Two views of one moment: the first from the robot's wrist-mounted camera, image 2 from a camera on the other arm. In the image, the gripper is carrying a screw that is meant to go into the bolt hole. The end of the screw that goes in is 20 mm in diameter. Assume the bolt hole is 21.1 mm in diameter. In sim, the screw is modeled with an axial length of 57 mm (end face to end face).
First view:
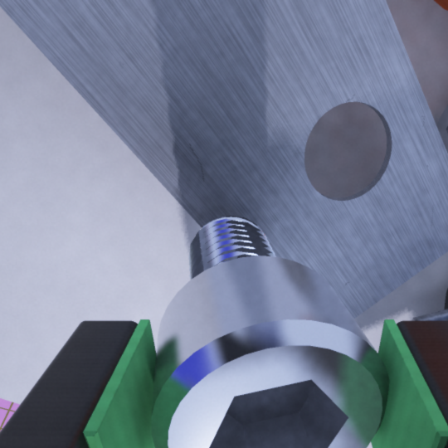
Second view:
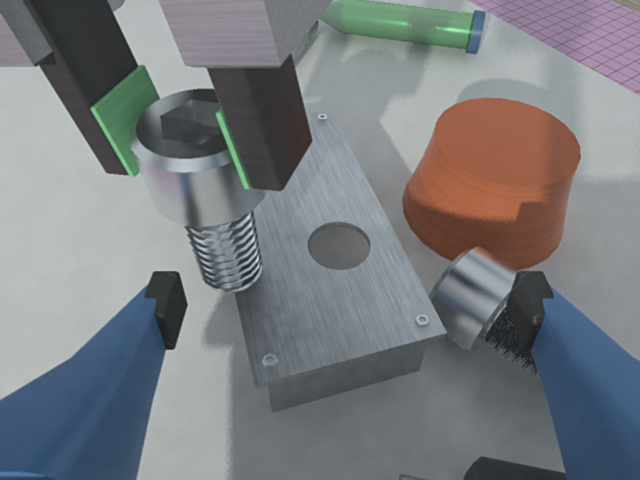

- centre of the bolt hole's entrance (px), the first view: (348, 154)
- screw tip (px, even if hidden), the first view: (229, 254)
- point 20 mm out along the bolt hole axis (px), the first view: (389, 172)
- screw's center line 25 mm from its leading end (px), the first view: (244, 305)
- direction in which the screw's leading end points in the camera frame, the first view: [-0.19, -0.53, 0.83]
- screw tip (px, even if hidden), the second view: (232, 269)
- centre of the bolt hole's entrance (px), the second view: (339, 244)
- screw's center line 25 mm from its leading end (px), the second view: (218, 215)
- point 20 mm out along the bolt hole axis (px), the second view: (341, 202)
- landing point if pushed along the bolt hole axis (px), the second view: (232, 269)
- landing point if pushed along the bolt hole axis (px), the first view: (229, 253)
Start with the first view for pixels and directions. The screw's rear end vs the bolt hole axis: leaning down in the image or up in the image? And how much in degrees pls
0.6° down
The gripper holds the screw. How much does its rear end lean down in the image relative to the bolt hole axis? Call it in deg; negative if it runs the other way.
0.6
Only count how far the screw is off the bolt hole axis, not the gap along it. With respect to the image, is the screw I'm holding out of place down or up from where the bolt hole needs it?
down
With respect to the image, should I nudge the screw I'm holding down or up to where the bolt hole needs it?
up
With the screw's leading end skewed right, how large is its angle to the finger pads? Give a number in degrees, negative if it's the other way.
-10.8
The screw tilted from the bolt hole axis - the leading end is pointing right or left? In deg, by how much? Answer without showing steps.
1.1° right
